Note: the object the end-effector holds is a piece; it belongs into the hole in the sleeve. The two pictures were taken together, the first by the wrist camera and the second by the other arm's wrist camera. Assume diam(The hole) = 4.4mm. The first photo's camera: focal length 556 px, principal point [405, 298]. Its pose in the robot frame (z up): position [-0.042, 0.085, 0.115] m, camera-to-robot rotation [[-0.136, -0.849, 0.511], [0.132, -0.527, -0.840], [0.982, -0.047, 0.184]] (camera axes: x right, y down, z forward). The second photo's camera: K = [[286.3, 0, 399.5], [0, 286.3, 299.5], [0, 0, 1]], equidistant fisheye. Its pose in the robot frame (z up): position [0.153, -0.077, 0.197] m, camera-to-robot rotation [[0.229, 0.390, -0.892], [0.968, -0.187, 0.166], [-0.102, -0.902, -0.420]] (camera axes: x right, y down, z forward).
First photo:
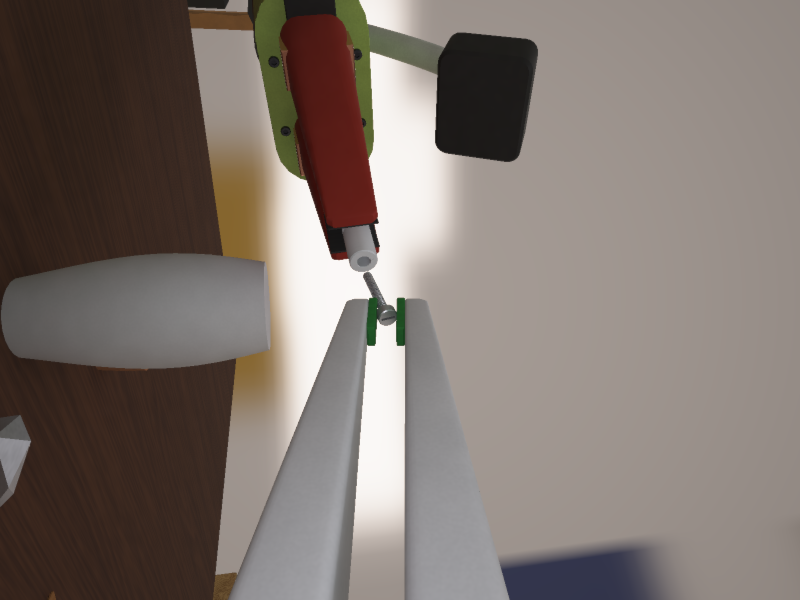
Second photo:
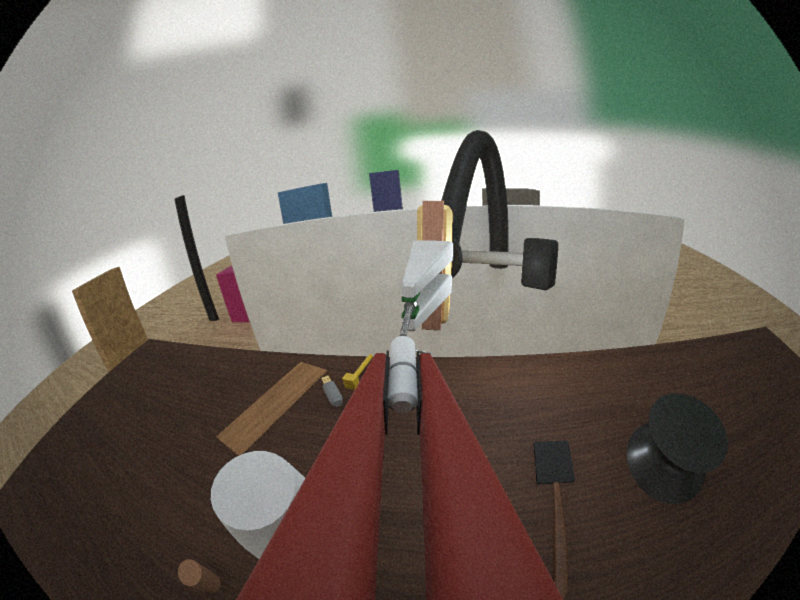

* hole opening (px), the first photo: [363, 261]
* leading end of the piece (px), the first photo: [367, 275]
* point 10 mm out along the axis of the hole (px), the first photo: [368, 282]
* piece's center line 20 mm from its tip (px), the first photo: [385, 311]
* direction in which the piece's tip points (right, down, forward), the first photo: [-0.31, -0.55, 0.77]
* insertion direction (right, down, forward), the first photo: [-0.21, -0.69, 0.69]
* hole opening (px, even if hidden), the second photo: [402, 345]
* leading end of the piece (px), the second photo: [402, 335]
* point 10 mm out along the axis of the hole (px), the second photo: [402, 331]
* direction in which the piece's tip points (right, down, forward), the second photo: [-0.16, 0.55, -0.82]
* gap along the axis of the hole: 7 mm
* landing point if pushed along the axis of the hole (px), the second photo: [402, 345]
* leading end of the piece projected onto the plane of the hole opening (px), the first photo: [363, 261]
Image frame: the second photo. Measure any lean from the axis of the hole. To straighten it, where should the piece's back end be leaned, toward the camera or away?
It should be leaned away from the camera.
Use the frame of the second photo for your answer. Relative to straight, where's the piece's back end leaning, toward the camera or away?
It's leaning toward the camera.
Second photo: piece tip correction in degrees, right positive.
9
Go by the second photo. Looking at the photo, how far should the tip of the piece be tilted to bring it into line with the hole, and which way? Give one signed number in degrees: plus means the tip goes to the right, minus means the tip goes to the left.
9°
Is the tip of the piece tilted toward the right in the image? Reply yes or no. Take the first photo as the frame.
no
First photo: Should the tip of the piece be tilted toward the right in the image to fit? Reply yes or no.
yes
